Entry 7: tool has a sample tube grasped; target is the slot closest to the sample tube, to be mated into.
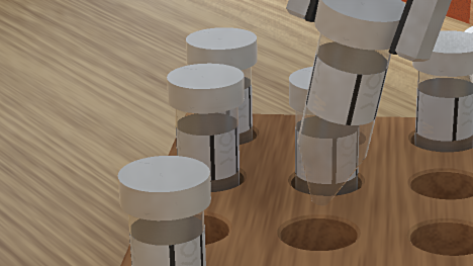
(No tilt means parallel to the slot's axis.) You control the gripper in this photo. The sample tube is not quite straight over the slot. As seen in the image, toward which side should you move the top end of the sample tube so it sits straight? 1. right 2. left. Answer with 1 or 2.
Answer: 2

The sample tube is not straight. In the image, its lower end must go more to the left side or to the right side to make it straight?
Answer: right

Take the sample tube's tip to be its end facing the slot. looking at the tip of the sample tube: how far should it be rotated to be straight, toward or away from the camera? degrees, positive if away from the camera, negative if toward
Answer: -5°

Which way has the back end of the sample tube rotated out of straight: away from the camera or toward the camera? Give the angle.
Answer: Toward the camera, 5°
